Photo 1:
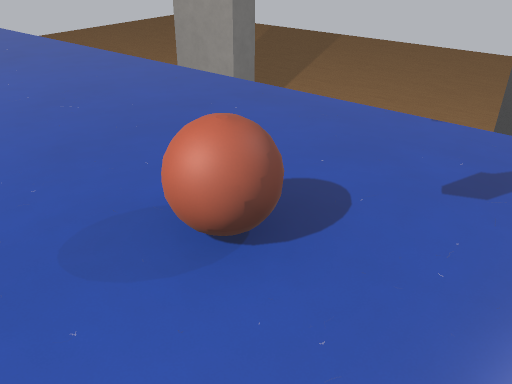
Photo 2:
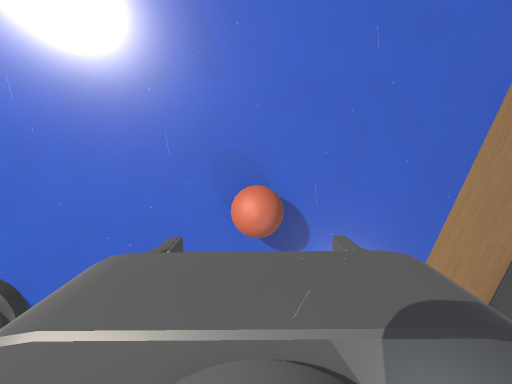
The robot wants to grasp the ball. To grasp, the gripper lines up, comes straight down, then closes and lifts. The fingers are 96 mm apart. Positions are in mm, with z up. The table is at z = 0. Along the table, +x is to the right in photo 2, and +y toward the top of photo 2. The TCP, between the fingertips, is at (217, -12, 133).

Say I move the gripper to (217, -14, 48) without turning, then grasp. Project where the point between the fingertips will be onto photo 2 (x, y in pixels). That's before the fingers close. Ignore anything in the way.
(257, 220)

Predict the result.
It slips out of the fingers as they lift.
